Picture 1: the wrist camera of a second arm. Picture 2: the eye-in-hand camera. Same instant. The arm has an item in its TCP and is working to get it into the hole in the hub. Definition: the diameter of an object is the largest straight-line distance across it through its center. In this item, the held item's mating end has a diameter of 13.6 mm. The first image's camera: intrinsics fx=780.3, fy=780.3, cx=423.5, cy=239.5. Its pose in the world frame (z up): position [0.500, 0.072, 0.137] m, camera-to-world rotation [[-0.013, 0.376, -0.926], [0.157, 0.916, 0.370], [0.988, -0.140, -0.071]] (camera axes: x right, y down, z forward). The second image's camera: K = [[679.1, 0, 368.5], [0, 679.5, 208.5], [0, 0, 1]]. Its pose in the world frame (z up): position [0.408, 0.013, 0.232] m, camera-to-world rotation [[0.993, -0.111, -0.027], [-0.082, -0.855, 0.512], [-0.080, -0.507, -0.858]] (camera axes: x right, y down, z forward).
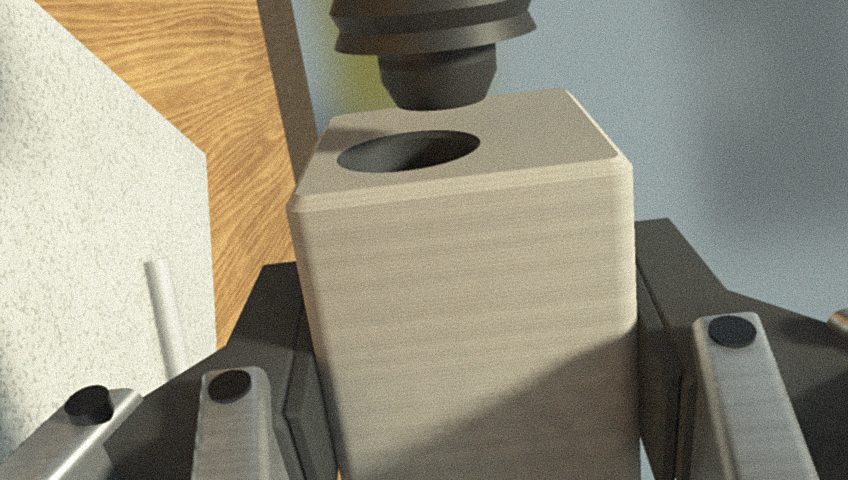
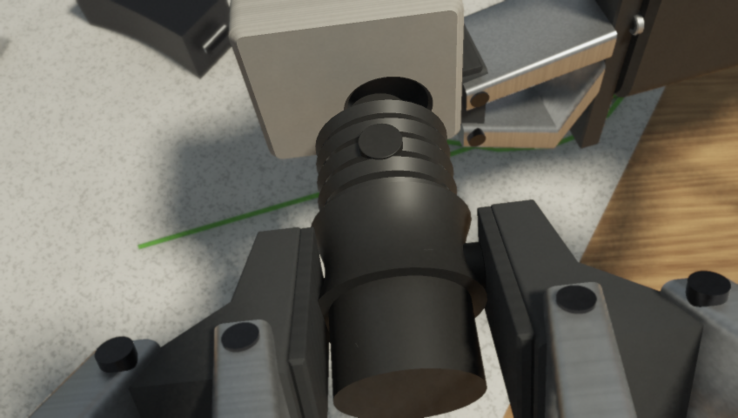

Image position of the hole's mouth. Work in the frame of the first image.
(408, 149)

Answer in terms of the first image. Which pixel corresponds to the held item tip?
(441, 100)

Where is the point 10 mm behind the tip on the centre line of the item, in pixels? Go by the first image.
(432, 13)

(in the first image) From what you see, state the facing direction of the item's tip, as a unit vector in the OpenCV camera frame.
[0.11, 0.92, 0.37]

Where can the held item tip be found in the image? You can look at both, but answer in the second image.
(377, 113)

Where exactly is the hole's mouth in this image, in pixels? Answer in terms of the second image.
(388, 108)

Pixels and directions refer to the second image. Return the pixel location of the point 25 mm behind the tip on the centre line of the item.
(391, 230)

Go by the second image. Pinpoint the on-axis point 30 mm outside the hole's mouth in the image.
(405, 244)

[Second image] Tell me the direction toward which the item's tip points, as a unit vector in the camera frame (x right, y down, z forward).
[-0.08, -0.83, 0.55]

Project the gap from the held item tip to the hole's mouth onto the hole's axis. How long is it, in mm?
4.9 mm

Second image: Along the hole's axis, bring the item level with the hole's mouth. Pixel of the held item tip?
(375, 93)

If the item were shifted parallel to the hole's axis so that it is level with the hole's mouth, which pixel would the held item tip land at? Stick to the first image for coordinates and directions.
(446, 140)

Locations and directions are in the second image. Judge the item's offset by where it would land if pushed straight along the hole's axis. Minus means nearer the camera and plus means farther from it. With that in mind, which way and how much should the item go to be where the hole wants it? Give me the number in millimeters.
+4.5 mm

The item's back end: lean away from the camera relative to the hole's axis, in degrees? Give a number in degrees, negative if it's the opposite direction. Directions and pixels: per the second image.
-1

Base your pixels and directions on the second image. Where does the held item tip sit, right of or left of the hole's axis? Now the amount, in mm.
2.1 mm left

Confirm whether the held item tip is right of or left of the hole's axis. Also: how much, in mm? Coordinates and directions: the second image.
2.1 mm left

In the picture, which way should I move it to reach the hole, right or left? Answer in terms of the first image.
left
